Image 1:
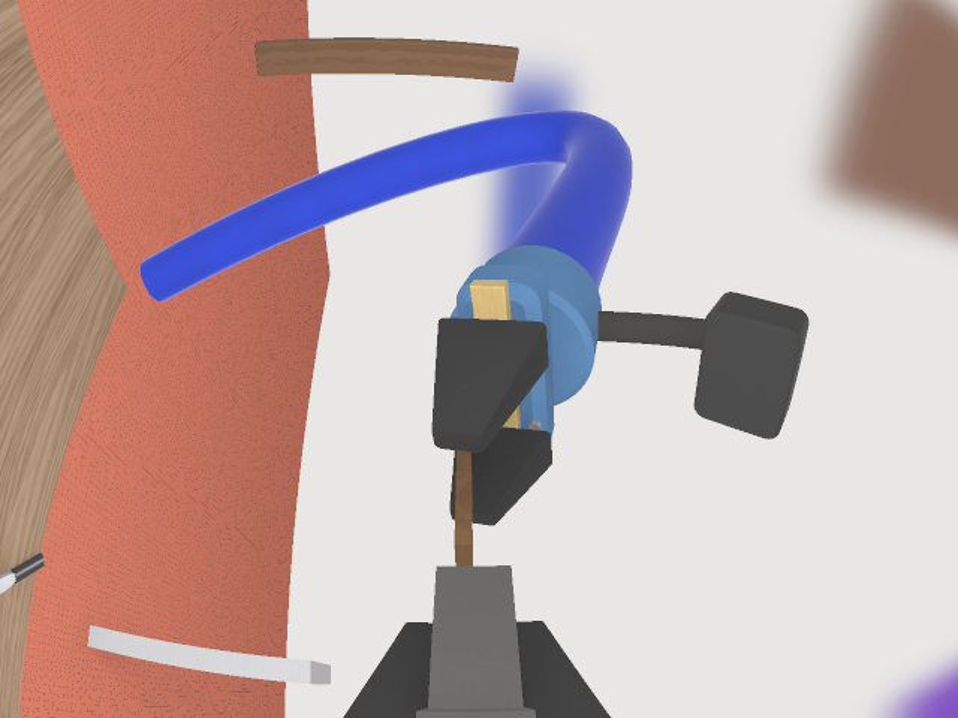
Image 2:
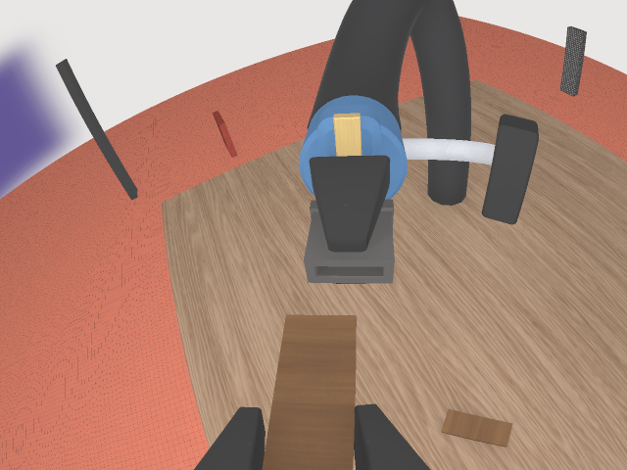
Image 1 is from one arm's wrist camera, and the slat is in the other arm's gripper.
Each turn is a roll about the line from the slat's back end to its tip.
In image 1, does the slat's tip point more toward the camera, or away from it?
toward

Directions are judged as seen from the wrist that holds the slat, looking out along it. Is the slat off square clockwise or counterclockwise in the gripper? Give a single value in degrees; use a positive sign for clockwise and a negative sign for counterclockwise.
-6
